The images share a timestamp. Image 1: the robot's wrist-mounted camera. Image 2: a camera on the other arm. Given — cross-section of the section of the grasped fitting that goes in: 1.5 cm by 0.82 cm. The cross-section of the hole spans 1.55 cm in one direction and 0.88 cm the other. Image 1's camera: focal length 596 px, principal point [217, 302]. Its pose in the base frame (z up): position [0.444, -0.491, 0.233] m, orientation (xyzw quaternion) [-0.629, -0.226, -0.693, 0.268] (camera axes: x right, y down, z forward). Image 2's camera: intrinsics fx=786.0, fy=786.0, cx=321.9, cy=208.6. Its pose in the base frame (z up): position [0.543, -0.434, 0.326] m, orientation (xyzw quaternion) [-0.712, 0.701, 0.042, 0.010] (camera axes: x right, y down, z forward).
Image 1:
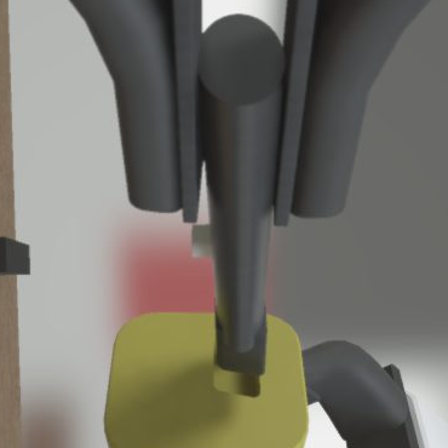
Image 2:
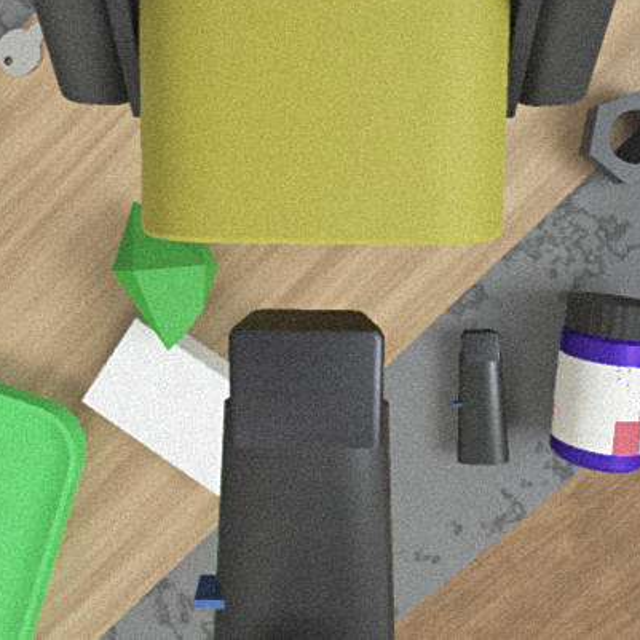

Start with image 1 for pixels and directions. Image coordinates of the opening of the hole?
[236, 363]
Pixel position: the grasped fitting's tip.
[239, 343]
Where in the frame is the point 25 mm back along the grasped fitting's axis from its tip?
[239, 240]
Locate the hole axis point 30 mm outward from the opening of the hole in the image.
[243, 251]
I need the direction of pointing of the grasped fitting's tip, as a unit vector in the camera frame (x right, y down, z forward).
[0.03, 0.66, 0.75]
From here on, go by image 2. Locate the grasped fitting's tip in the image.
[307, 319]
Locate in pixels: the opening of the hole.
[285, 226]
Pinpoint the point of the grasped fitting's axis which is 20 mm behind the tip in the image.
[305, 507]
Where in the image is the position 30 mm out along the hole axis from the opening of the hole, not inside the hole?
[283, 517]
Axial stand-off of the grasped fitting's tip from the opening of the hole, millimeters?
9.3 mm
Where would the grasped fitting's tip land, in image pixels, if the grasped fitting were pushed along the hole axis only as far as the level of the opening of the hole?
[308, 226]
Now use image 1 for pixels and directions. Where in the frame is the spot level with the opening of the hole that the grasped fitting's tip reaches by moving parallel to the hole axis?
[237, 372]
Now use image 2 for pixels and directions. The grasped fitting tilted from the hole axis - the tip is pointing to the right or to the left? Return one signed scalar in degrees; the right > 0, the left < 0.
0
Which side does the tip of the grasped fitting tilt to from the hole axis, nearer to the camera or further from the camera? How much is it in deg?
3 degrees nearer
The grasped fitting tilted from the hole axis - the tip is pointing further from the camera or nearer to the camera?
nearer
